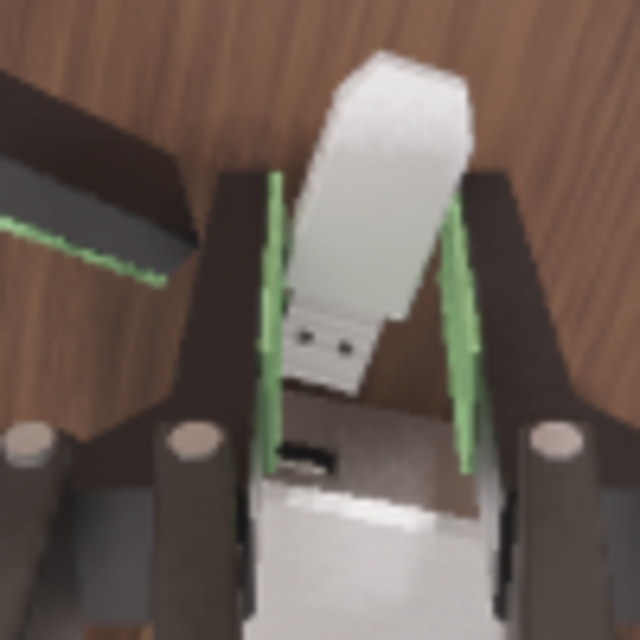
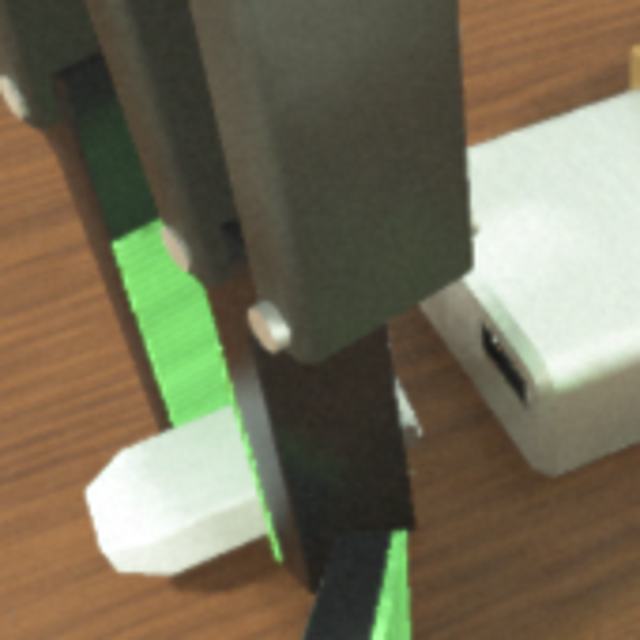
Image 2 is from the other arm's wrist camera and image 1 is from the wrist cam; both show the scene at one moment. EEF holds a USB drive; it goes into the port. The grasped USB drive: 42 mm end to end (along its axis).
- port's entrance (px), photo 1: [290, 455]
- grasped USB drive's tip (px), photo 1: [309, 373]
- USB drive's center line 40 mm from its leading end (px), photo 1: [417, 84]
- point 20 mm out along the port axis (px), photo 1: [320, 334]
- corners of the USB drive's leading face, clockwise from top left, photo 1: [264, 352], [353, 377], [355, 394], [264, 369]
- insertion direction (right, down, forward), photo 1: [-0.21, 0.84, 0.50]
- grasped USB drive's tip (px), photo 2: [406, 400]
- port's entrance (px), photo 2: [504, 363]
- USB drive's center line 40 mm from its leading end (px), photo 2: [115, 525]
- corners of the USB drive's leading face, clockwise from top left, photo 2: [387, 358], [416, 420], [425, 442], [396, 380]
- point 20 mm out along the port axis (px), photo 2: [364, 419]
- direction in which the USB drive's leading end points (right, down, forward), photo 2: [0.91, -0.41, 0.07]
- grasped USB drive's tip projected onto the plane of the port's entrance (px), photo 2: [504, 361]
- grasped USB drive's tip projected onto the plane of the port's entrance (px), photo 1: [288, 458]
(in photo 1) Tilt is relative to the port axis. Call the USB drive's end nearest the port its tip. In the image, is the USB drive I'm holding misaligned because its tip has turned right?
No
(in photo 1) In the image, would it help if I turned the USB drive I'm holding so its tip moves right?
Yes
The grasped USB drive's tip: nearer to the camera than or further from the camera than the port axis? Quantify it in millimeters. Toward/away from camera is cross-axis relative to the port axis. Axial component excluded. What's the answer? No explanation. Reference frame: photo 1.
nearer, 0.7 mm
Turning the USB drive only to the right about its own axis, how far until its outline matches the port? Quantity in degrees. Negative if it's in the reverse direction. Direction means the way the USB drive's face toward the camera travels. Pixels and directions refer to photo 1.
-2
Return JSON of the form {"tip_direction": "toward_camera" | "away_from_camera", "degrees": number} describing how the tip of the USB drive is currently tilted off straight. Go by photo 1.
{"tip_direction": "toward_camera", "degrees": 11}
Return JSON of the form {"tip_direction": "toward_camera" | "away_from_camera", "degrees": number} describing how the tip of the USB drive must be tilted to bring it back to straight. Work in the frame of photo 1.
{"tip_direction": "away_from_camera", "degrees": 11}
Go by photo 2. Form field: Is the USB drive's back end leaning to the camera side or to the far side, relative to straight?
The back end leans 12° to the far side.
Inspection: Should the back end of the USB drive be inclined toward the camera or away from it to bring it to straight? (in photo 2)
The back end should be inclined 12° toward the camera.
